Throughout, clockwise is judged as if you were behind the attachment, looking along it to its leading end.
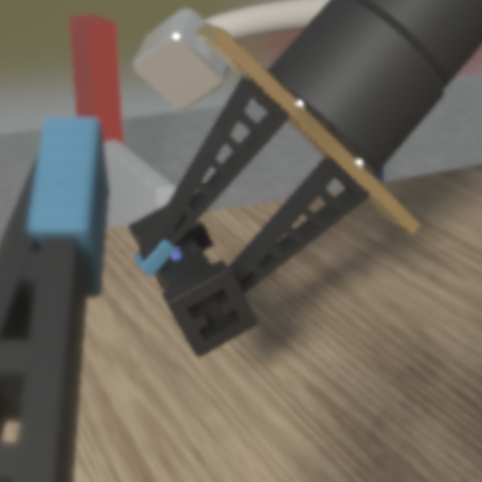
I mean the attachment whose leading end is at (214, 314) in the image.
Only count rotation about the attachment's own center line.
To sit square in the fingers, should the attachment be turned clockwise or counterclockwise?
clockwise
